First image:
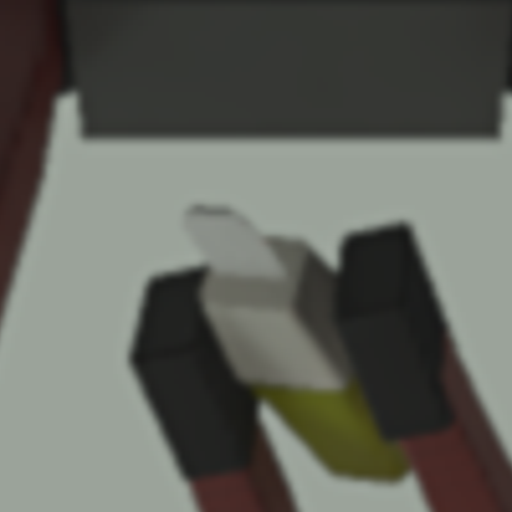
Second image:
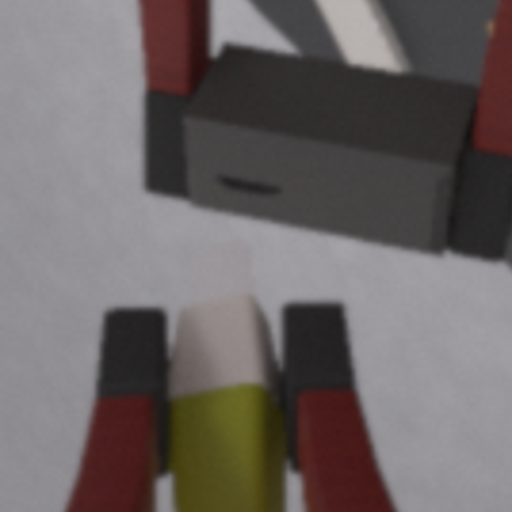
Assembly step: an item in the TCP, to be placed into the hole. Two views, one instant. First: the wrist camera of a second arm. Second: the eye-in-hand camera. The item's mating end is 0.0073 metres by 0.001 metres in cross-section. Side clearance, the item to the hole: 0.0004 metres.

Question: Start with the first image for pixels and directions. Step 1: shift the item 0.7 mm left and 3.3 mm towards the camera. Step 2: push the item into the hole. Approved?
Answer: No. That move goes the wrong way. Tilt the item's tail end 20 degrees left and 6 degrees towards the camera, pivoting on its tip. Roll it 17 degrees clockwise, as seen from its tail end. Shift the item 0.7 mm left and 3.3 mm away from the camera. Then guide it straight in.
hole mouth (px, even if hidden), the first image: (196, 74)
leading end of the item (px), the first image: (211, 210)
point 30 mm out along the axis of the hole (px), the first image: (207, 299)
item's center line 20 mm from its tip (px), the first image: (290, 321)
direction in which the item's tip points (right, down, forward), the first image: [-0.33, -0.63, -0.70]
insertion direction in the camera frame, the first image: [0.00, -0.75, -0.66]
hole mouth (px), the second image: (249, 188)
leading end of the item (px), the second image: (222, 245)
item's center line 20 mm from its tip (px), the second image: (226, 389)
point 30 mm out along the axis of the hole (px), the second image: (167, 366)
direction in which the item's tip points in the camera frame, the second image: [-0.01, -0.79, 0.62]
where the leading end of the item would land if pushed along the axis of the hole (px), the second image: (256, 170)
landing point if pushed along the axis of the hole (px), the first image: (206, 104)
